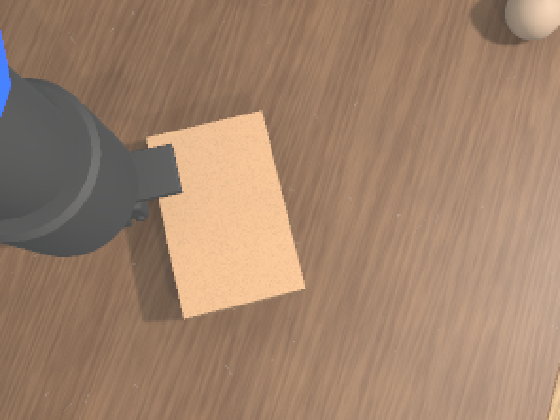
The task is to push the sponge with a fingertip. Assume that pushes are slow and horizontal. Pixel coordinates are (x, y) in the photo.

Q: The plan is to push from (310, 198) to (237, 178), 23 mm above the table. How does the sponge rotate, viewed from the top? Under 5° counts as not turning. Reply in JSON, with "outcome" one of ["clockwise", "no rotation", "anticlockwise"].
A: {"outcome": "anticlockwise"}
